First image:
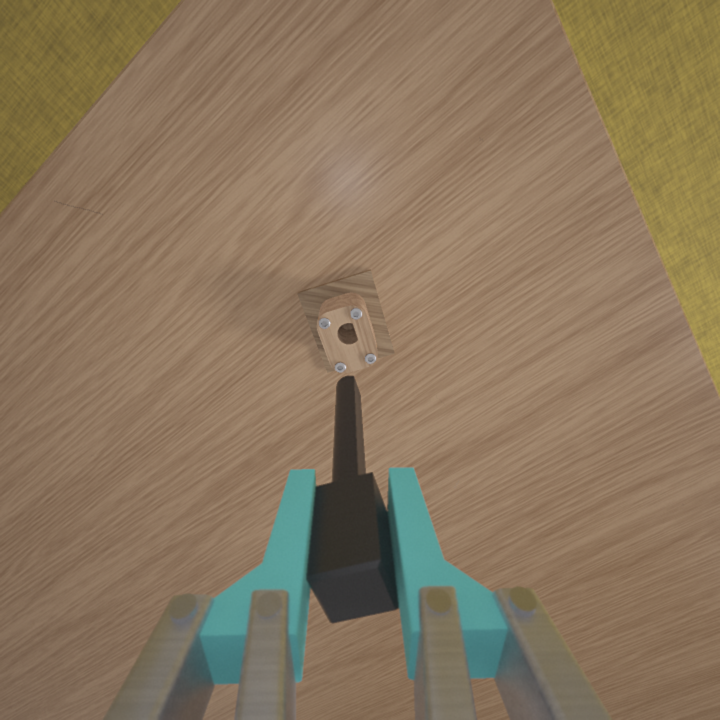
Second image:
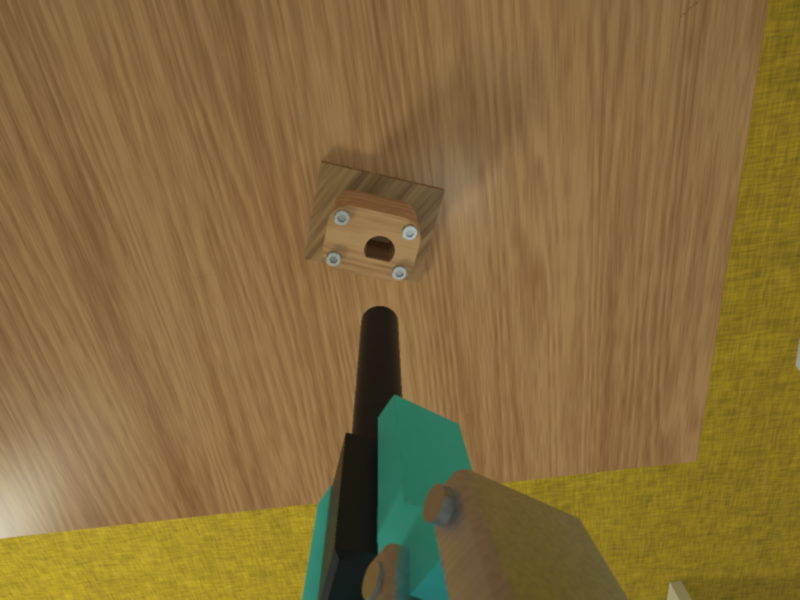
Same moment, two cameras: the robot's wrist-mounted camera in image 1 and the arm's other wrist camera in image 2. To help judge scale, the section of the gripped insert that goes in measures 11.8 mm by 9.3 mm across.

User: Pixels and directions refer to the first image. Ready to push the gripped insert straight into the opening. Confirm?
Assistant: Yes. It's lined up and straight, so guide it straight in.
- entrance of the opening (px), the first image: (348, 333)
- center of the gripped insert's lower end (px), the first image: (349, 387)
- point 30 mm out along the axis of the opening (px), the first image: (348, 355)
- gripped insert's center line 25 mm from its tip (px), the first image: (350, 420)
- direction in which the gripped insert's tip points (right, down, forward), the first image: [-0.02, -0.43, 0.90]
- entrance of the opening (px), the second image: (379, 250)
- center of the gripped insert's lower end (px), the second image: (379, 322)
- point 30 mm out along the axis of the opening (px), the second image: (379, 278)
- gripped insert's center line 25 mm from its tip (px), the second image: (379, 365)
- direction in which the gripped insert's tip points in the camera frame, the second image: [-0.01, -0.43, 0.90]
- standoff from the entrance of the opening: 64.9 mm
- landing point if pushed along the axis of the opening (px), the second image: (380, 251)
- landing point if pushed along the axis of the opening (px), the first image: (349, 333)
